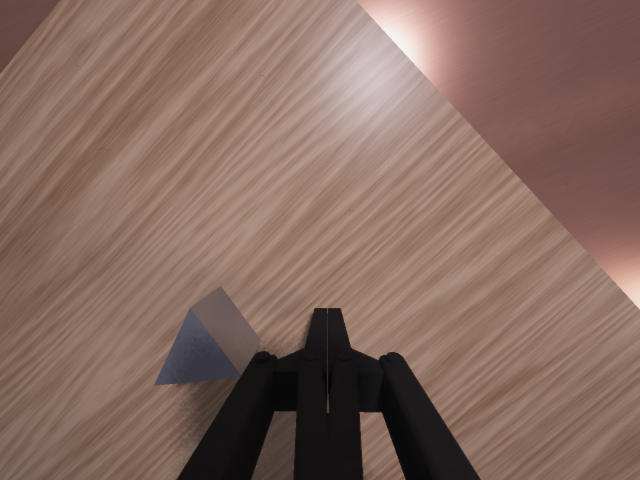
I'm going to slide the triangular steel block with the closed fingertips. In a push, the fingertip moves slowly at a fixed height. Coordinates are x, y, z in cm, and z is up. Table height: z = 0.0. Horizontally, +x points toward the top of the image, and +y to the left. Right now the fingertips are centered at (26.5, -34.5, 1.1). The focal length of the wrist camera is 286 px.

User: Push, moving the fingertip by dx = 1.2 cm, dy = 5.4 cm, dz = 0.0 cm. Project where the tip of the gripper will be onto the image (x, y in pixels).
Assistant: (213, 295)

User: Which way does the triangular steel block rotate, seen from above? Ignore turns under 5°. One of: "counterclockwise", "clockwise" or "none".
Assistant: counterclockwise

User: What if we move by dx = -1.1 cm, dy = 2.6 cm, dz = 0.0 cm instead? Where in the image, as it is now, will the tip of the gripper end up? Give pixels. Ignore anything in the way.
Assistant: (272, 342)

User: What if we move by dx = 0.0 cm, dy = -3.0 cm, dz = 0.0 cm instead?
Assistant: (392, 322)
